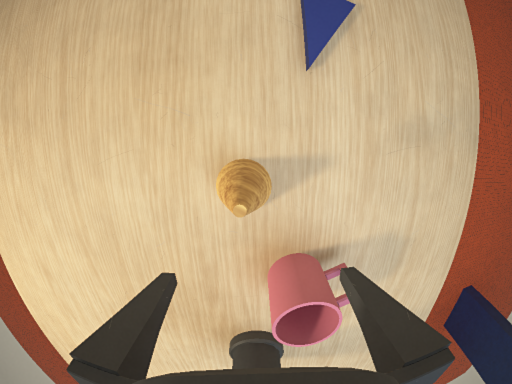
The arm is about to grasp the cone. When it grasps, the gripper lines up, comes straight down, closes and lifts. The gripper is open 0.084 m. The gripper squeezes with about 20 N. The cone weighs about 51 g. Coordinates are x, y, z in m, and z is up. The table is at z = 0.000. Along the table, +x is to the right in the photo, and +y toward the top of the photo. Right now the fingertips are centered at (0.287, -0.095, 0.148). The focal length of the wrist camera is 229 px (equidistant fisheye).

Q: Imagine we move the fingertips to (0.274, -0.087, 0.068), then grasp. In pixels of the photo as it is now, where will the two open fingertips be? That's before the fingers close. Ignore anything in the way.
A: (188, 209) and (291, 206)

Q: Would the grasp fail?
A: No.
